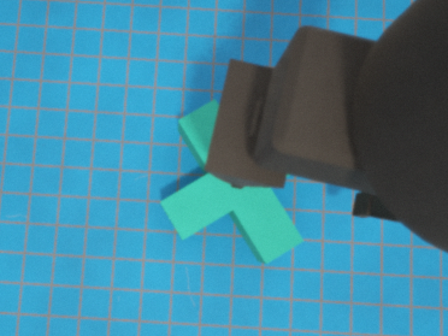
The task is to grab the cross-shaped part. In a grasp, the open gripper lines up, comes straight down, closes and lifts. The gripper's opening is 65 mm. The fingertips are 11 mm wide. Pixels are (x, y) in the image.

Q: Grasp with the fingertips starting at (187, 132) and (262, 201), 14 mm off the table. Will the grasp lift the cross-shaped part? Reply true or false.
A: false
